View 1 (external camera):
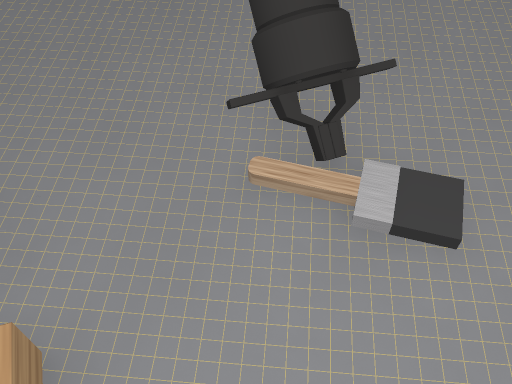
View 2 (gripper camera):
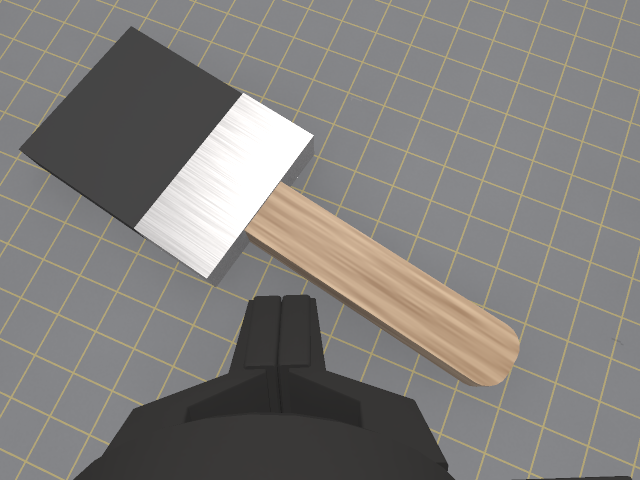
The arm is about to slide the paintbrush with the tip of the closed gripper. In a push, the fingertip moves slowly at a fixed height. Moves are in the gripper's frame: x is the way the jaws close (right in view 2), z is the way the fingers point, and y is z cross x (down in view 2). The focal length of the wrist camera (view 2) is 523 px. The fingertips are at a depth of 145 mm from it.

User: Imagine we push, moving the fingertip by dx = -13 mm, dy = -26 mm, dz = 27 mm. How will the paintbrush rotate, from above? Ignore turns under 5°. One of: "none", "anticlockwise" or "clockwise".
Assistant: none
